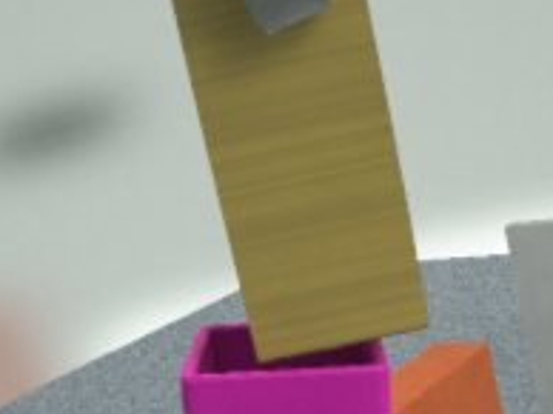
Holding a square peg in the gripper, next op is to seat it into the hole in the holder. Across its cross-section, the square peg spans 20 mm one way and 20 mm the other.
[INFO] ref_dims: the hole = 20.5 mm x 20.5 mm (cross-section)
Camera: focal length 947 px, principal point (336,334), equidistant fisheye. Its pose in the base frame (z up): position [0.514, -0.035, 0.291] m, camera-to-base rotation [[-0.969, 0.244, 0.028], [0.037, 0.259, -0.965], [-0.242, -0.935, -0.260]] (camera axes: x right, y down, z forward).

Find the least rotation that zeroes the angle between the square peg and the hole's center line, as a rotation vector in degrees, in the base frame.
[4, -9, 1]
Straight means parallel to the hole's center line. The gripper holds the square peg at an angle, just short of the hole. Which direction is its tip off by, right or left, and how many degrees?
Right, 9 degrees
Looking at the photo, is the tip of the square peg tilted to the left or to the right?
To the right.
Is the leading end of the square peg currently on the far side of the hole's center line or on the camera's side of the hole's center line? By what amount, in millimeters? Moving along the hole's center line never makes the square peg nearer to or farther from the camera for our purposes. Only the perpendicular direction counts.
Far side, 1.3 mm
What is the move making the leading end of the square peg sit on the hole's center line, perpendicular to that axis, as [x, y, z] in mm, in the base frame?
[6.8, 1.3, 1.3]
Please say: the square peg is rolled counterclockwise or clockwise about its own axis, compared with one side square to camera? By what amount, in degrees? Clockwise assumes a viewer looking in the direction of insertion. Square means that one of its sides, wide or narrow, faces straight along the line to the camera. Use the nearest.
Clockwise, 1°
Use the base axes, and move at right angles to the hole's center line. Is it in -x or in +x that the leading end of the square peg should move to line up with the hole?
+x
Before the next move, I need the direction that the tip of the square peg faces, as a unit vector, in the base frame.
[0.04, -0.08, -1.00]
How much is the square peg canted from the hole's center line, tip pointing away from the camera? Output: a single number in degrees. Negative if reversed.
4
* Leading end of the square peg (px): (340,319)
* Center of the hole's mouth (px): (285,343)
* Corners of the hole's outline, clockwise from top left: (209,327), (362,318), (375,363), (193,374)
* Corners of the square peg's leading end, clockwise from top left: (267,312), (405,282), (425,328), (264,363)
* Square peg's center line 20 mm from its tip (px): (305,162)
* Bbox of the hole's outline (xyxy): [193, 318, 375, 374]
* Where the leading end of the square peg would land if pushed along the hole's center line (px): (341,337)
